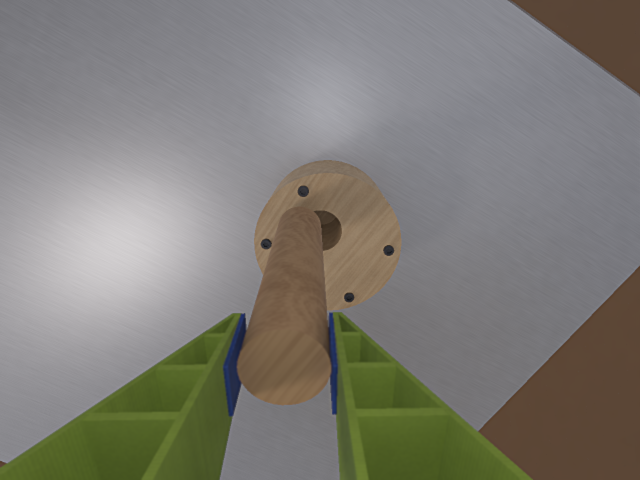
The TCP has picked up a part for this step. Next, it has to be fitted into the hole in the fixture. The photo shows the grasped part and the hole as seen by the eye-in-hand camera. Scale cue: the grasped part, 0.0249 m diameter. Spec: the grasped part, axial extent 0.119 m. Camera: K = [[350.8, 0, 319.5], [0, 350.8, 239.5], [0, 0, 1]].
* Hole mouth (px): (320, 231)
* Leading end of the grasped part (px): (299, 227)
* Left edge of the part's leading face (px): (278, 224)
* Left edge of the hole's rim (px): (298, 228)
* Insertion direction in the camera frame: [0.02, -0.35, 0.94]
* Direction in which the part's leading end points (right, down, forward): [-0.02, -0.35, 0.94]
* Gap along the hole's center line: 6.3 mm
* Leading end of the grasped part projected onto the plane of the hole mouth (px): (300, 223)
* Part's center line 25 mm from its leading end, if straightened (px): (296, 242)
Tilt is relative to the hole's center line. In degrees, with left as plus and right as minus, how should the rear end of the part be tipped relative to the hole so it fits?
+2.0°
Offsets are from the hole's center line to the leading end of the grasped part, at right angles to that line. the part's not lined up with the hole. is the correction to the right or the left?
to the right
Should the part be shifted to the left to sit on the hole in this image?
No
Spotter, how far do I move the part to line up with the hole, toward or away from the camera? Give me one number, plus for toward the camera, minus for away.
-2.9 mm
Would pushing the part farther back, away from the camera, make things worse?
No
